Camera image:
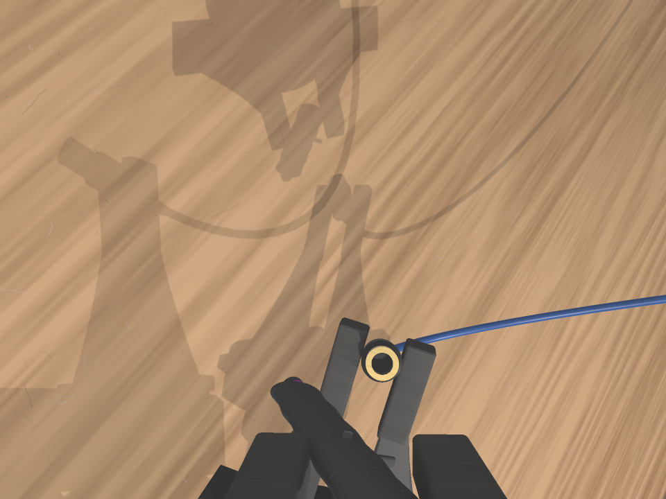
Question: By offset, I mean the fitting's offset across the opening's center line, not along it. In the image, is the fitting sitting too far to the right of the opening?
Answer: No

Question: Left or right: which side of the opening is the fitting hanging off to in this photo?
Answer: left

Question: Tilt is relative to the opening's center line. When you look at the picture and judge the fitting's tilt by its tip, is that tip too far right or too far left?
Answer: The tip is too far left.

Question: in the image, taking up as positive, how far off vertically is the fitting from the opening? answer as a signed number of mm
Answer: -4.2 mm

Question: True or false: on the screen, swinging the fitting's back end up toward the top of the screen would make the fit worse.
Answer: False
